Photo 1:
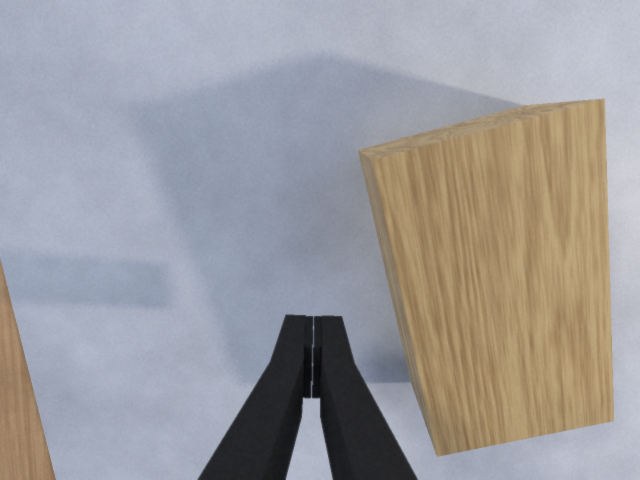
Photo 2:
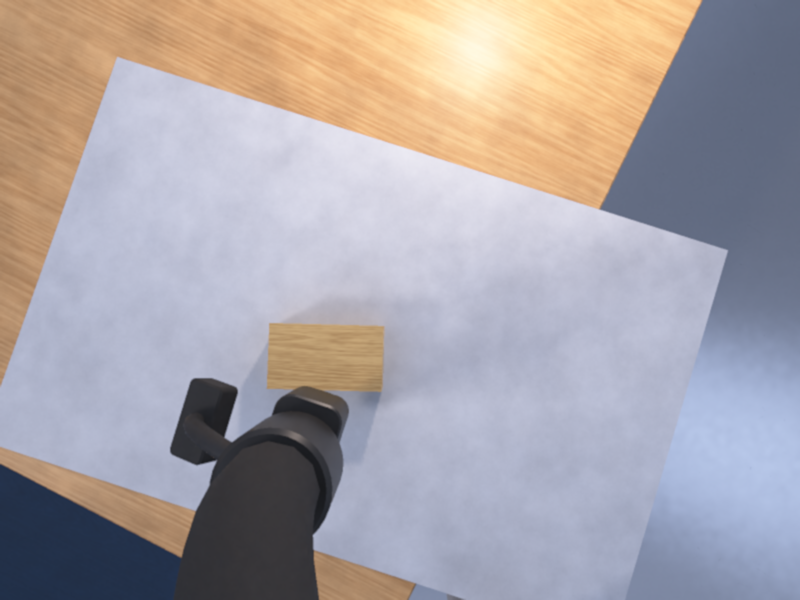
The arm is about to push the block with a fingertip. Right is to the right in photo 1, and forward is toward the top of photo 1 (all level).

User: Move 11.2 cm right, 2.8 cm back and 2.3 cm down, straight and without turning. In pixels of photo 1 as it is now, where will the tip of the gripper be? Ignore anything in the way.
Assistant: (574, 366)

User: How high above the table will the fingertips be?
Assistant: 1.1 cm

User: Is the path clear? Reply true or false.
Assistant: false

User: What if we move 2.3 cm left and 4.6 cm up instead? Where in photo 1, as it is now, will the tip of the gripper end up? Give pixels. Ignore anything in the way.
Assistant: (208, 453)

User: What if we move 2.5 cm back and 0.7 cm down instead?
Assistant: (313, 384)

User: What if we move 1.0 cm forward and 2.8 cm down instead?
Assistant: (314, 279)

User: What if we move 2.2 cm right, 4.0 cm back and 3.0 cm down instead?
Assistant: (363, 378)

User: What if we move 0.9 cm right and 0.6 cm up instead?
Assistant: (341, 349)
